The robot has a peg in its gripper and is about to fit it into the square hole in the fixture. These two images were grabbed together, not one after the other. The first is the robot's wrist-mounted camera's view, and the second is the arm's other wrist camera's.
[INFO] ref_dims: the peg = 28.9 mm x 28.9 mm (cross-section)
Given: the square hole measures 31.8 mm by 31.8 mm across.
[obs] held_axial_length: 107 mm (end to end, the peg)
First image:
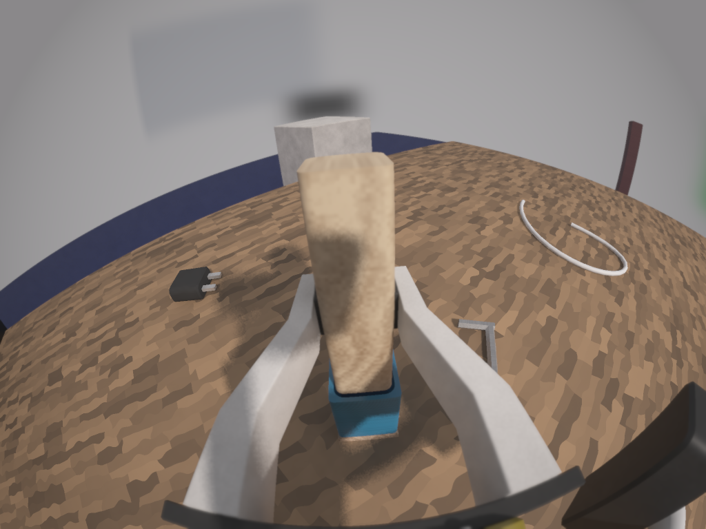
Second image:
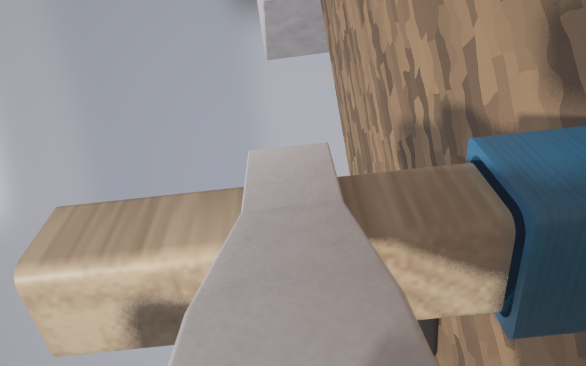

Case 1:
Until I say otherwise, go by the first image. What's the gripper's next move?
It's lined up and straight, so push it straight in.
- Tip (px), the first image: (362,370)
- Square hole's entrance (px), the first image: (362,371)
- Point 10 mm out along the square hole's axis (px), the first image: (362,360)
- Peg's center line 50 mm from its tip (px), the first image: (356,298)
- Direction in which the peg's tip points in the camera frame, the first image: [0.07, 0.85, 0.52]
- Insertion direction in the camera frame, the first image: [0.07, 0.85, 0.52]
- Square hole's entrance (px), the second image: (488,233)
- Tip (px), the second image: (483,234)
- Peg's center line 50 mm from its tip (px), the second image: (283,255)
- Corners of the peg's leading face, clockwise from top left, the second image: (467,156), (518,221), (500,319), (458,244)
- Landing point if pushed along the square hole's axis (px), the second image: (488,234)
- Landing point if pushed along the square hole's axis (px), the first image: (362,371)
